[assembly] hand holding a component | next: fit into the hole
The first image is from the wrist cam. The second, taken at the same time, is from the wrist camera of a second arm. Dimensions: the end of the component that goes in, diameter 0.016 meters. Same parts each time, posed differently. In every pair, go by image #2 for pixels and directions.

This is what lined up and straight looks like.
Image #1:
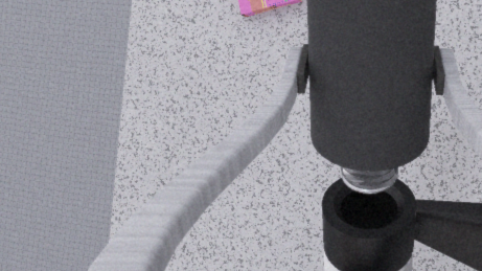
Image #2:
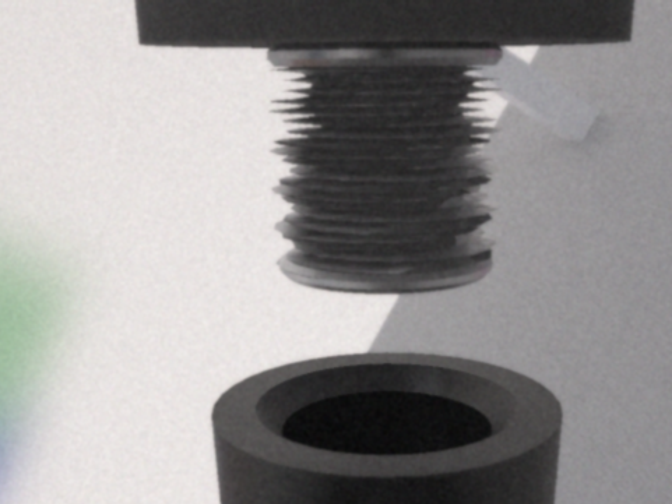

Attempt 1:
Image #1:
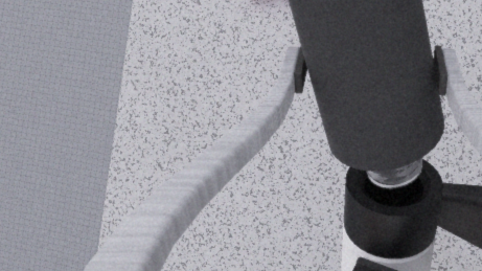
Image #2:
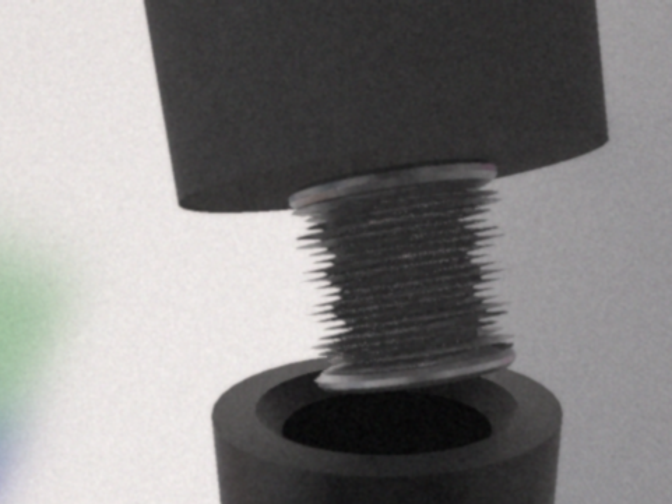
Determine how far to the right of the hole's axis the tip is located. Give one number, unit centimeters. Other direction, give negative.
0.24
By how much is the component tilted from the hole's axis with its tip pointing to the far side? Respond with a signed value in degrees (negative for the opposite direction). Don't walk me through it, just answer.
-12
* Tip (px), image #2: [417, 375]
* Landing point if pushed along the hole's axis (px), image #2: [417, 400]
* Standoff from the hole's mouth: 0.20 cm

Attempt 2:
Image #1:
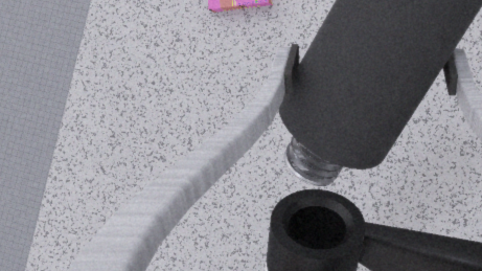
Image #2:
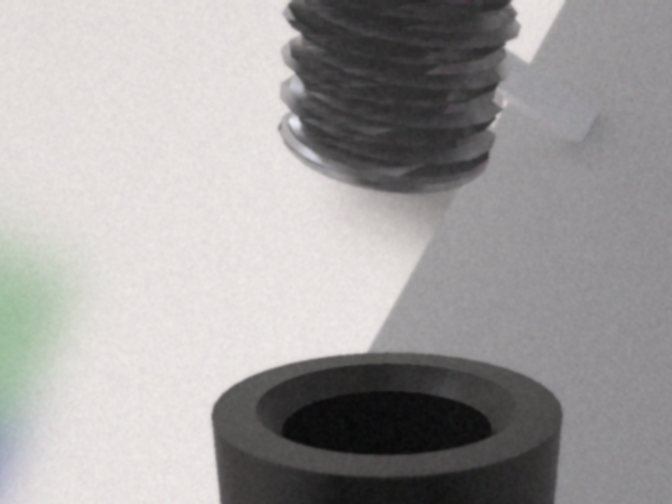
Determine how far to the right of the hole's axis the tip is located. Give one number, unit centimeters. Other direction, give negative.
0.00
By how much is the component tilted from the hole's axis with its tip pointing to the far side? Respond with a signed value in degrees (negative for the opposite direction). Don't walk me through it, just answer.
18
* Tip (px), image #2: [385, 148]
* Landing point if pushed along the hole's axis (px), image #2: [386, 382]
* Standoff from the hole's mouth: 1.80 cm

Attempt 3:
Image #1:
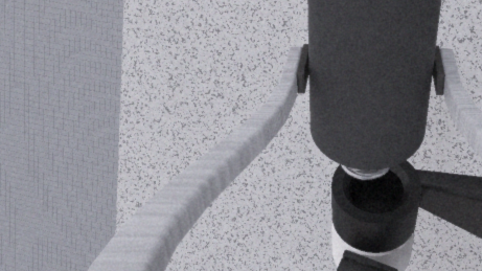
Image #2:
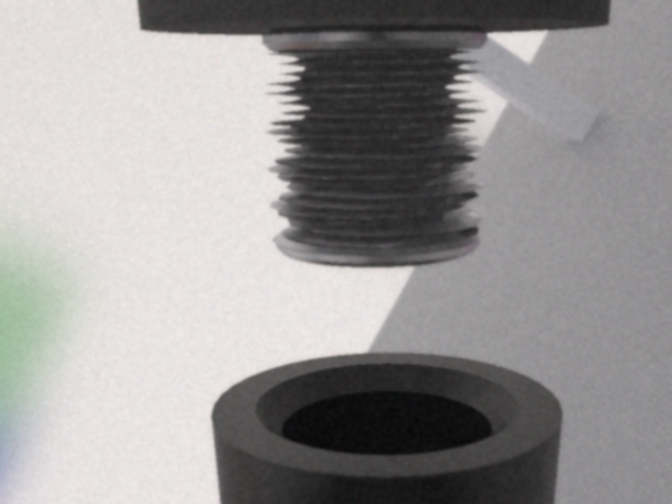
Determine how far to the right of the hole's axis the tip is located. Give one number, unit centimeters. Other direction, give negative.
-0.06
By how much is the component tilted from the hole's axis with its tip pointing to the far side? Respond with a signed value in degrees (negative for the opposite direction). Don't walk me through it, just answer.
0
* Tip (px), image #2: [377, 248]
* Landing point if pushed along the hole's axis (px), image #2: [379, 388]
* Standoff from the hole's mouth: 1.12 cm

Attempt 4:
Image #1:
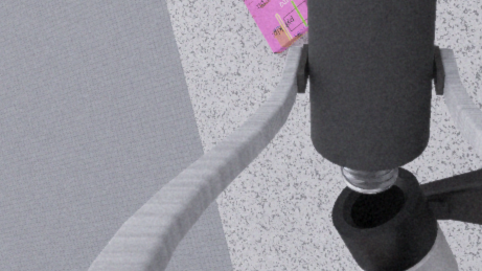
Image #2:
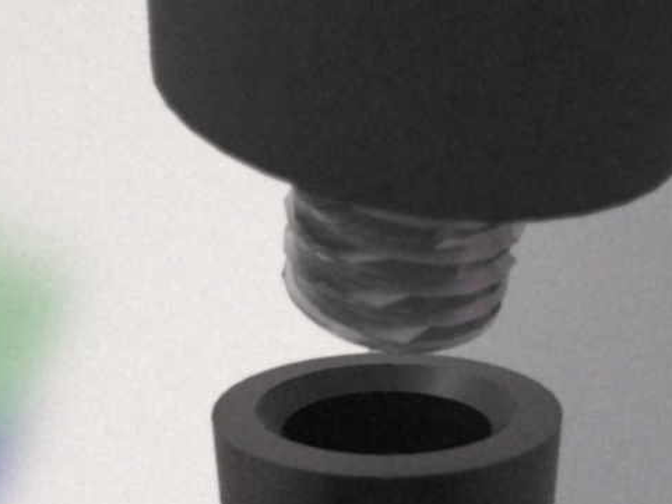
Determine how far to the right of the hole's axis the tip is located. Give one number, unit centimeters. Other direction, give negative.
0.05
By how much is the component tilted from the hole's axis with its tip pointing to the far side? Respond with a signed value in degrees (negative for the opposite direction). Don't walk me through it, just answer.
22
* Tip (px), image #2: [393, 288]
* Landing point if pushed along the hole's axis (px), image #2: [393, 413]
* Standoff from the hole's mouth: 0.94 cm

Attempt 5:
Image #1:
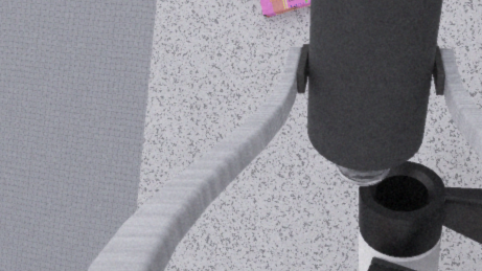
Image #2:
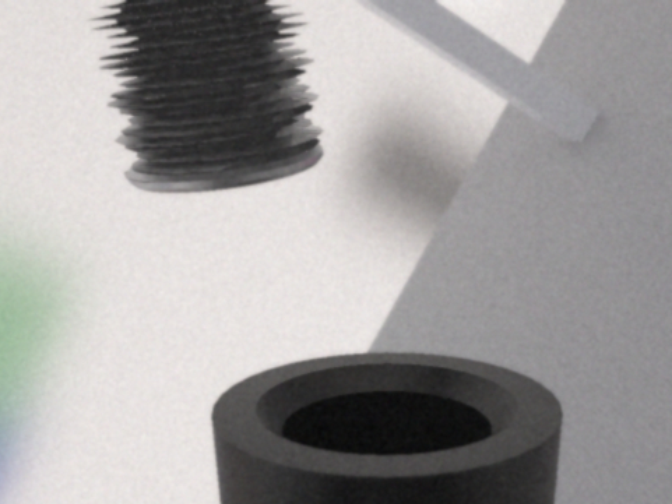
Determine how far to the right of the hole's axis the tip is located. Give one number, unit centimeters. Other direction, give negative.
-1.15
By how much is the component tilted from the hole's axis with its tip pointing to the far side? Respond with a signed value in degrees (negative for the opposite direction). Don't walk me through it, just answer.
5
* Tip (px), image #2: [227, 170]
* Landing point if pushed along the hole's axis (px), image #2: [244, 368]
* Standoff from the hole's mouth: 1.62 cm
